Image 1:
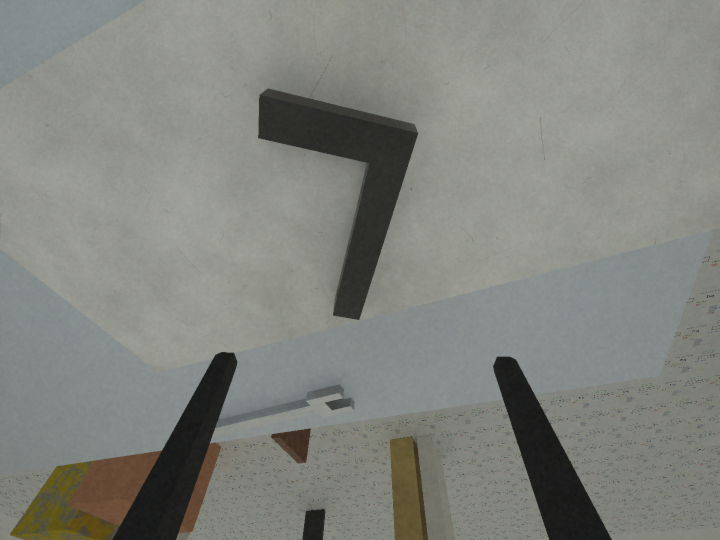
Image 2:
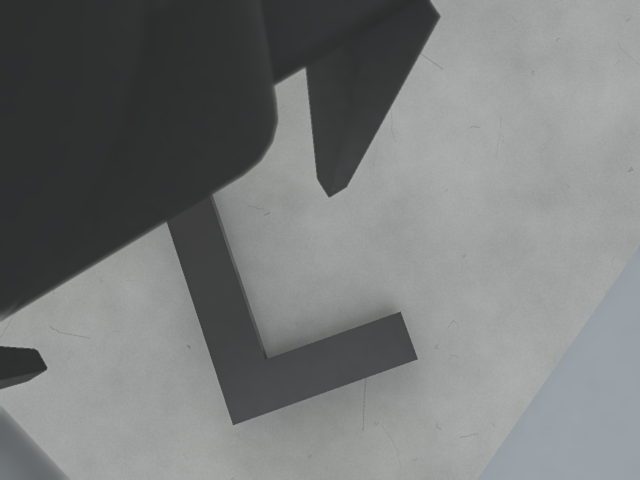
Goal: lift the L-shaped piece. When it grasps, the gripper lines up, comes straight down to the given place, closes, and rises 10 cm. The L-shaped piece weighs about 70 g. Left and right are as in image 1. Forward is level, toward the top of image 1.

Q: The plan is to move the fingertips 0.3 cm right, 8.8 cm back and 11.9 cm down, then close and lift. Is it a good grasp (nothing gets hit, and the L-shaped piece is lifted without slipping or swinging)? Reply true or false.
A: true

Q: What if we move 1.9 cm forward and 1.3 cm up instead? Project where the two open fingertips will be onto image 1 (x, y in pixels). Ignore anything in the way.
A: (206, 352) and (525, 357)

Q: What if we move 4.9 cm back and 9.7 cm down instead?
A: (298, 283) and (432, 285)
